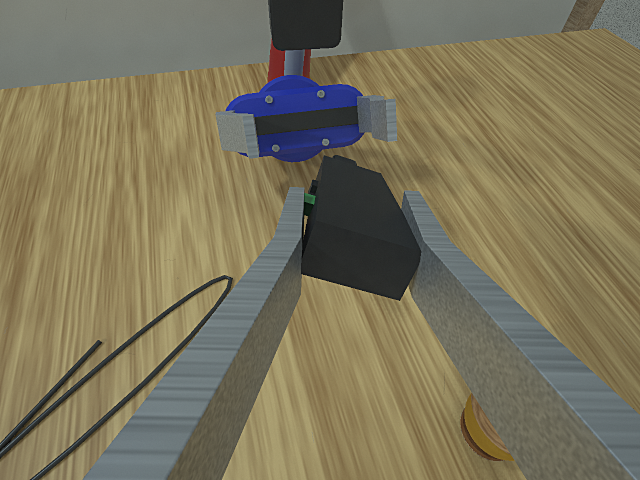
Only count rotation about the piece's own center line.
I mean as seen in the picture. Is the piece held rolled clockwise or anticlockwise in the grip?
clockwise
